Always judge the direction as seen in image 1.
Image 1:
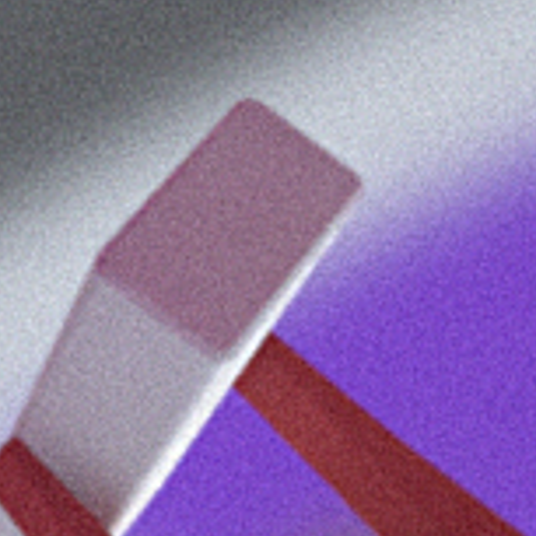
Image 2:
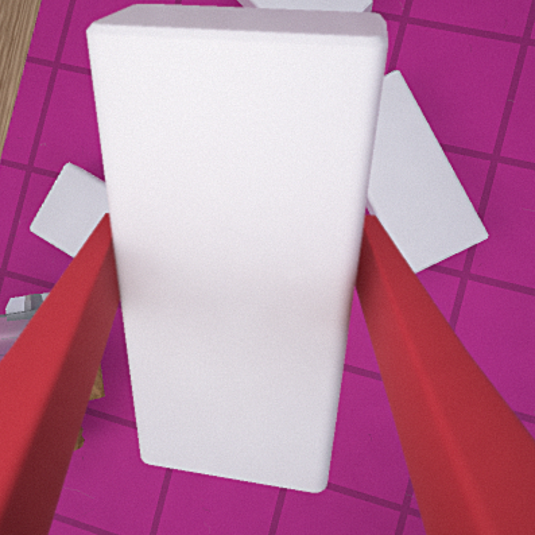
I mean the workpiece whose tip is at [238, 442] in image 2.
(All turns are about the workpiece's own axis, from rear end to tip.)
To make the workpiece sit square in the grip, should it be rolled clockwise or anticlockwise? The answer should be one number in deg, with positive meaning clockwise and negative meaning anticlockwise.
+11
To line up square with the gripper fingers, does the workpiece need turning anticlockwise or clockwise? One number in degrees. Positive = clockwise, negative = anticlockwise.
+11
